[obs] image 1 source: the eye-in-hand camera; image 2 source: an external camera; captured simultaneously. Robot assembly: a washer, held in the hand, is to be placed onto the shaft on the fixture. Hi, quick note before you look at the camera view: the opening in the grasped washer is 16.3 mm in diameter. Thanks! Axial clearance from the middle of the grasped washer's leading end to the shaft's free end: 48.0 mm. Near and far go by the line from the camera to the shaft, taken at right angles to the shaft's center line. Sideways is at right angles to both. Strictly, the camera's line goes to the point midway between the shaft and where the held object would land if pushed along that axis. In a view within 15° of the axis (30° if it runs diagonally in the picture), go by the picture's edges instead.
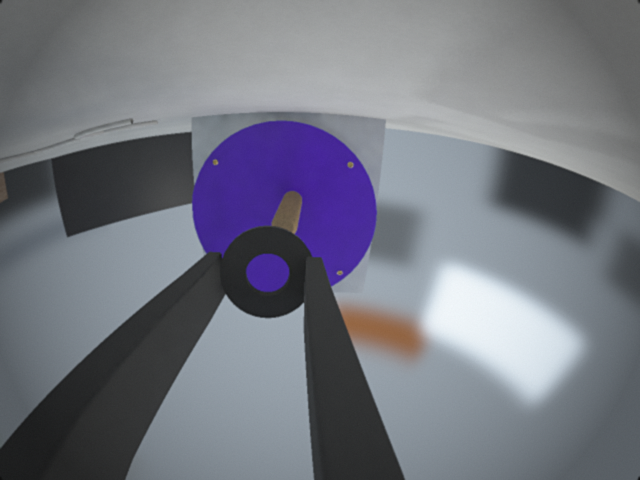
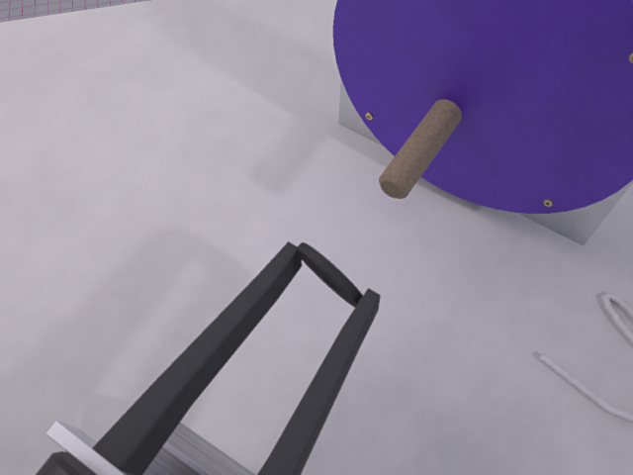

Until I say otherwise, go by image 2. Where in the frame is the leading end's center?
(333, 272)
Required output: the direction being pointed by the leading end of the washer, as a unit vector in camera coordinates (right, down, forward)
[0.68, -0.72, 0.14]
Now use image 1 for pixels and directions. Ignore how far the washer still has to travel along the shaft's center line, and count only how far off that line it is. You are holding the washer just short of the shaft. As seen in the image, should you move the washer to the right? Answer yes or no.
Yes
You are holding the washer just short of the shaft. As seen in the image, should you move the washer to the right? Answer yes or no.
Yes
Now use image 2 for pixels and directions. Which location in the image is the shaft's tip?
(391, 189)
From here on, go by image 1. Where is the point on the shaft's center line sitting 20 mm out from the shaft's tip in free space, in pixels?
(278, 242)
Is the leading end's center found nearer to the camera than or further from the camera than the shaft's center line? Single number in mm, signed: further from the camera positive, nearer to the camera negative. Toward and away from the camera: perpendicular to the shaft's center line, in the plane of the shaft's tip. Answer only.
-0.8
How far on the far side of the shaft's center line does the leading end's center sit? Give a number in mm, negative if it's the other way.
-0.8
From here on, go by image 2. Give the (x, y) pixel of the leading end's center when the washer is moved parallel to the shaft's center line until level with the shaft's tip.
(392, 191)
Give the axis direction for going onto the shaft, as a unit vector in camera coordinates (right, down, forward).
[0.55, -0.72, 0.43]
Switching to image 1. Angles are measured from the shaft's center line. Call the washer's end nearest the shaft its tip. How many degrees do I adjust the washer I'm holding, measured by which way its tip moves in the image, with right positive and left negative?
6°
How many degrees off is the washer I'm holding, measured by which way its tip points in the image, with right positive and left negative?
-6°
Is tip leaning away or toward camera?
away
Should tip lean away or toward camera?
toward
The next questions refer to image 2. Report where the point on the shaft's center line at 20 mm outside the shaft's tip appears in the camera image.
(367, 221)
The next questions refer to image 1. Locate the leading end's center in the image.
(267, 271)
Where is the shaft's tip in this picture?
(283, 227)
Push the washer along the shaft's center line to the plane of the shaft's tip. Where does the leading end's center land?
(282, 225)
